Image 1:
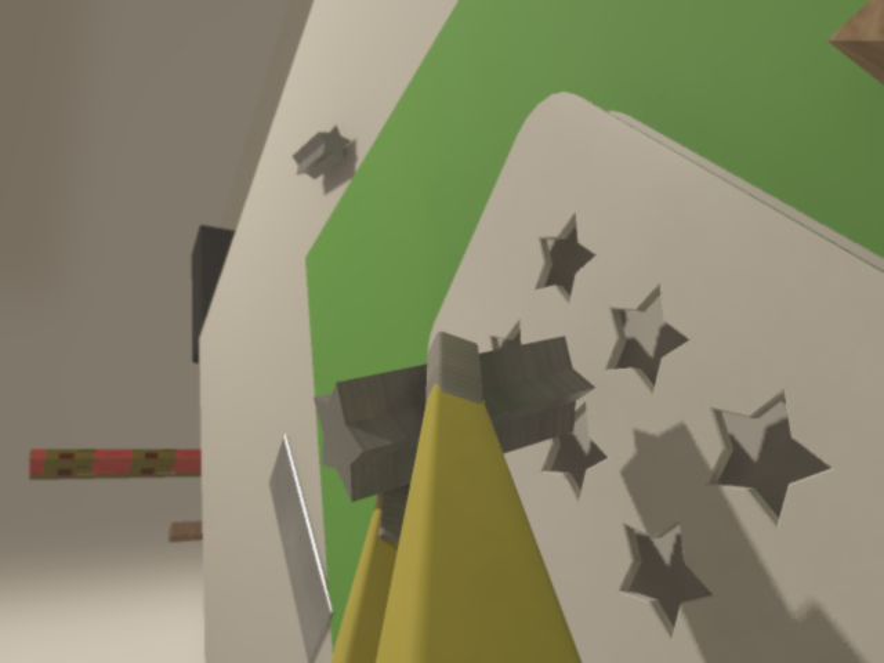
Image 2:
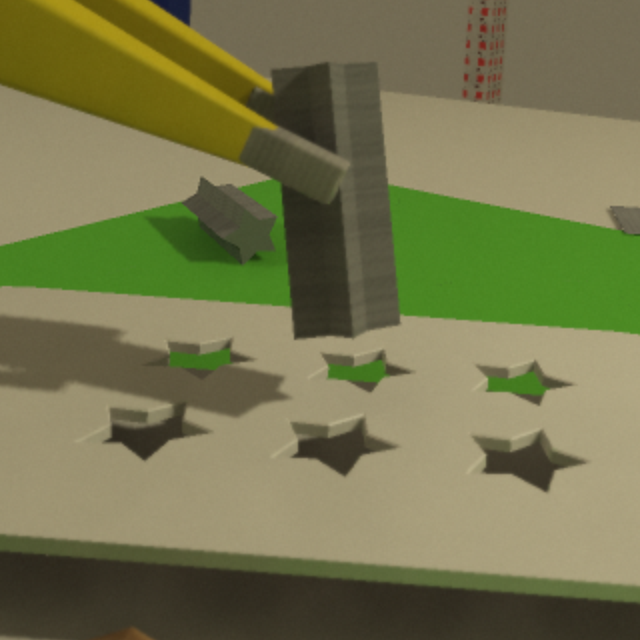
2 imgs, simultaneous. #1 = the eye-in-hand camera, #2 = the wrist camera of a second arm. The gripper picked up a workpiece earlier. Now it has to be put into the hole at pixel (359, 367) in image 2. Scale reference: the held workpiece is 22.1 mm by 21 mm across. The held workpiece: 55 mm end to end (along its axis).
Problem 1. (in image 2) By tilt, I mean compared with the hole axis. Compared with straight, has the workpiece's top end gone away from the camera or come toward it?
Away

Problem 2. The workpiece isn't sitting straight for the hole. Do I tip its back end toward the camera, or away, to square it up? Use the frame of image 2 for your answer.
Toward

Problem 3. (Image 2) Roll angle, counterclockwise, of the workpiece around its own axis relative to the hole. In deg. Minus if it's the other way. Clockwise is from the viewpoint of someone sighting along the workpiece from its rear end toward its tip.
-1.6

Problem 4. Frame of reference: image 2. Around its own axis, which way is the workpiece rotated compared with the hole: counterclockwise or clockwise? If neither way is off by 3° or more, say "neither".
neither

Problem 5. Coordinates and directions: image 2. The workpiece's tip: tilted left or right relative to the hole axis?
right

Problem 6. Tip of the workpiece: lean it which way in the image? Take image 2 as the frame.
Left

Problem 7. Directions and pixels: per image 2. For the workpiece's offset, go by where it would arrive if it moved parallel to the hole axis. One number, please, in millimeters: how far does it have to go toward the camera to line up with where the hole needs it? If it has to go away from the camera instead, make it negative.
-21.9 mm

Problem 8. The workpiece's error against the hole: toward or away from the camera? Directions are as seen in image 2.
Toward

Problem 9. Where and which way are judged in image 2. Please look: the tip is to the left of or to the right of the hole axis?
left

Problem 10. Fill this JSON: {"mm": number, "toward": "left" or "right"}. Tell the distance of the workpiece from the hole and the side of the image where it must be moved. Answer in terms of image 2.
{"mm": 3.4, "toward": "right"}
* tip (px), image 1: [558, 382]
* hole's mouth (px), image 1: [570, 449]
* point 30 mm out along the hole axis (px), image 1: [475, 449]
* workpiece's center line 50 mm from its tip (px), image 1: [362, 432]
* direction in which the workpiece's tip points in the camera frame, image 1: [0.84, -0.15, 0.53]
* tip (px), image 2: [345, 329]
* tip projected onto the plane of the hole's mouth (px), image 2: [341, 409]
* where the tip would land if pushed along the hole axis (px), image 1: [613, 386]

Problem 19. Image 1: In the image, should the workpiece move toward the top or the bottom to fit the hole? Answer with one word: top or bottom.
bottom
